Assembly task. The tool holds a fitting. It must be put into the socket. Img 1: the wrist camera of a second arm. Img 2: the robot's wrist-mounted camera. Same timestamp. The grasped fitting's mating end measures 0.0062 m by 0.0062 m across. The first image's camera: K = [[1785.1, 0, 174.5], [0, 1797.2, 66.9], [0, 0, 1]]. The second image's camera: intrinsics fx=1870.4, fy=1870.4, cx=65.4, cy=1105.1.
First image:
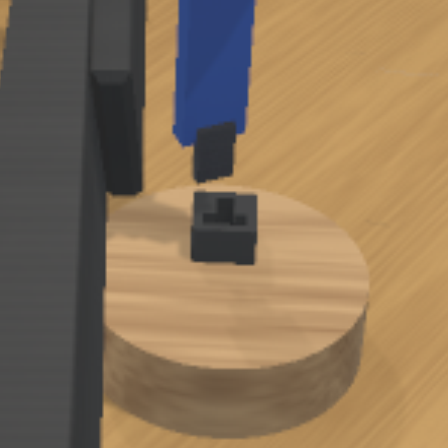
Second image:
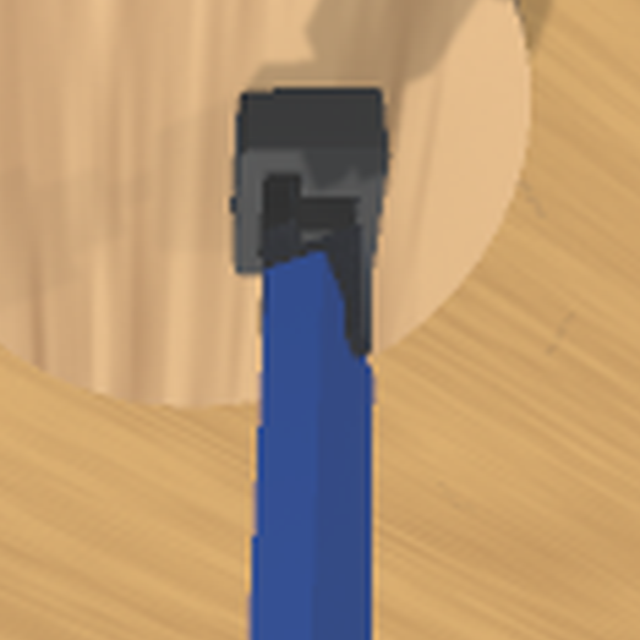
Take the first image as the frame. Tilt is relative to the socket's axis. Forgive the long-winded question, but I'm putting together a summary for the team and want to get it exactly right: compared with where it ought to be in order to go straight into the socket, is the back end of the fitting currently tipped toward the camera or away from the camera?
Toward
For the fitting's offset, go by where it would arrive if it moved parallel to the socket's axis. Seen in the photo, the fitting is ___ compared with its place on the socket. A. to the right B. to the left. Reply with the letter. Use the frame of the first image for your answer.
B
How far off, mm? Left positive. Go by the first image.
3 mm
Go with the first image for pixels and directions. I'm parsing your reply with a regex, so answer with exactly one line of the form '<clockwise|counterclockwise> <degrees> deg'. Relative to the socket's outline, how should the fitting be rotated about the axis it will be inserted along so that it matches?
clockwise 24.4 deg
